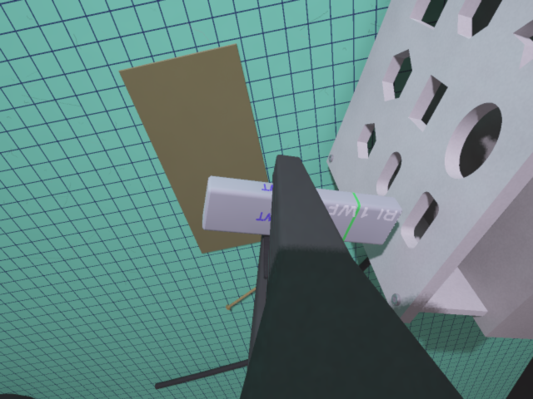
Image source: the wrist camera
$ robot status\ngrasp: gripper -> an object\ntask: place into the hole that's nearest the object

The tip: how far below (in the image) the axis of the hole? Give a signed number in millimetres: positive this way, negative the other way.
1.6
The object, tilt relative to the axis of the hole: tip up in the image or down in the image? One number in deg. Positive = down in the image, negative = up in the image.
-1
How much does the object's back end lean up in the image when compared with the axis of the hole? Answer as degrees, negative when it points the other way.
-1
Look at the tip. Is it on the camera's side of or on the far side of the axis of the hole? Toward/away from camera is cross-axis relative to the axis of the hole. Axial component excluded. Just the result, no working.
Far side
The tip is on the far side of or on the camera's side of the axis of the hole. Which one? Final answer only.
Far side
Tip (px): x=389, y=221
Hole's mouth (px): x=418, y=220
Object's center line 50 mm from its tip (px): x=245, y=207
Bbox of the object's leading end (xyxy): [376, 198, 402, 243]
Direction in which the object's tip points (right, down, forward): [0.97, 0.10, 0.22]
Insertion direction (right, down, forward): [0.97, 0.13, 0.22]
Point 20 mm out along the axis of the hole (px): x=364, y=213
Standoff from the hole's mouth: 8.0 mm
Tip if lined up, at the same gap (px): x=397, y=217
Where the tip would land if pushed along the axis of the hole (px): x=409, y=224
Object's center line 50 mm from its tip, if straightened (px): x=246, y=203
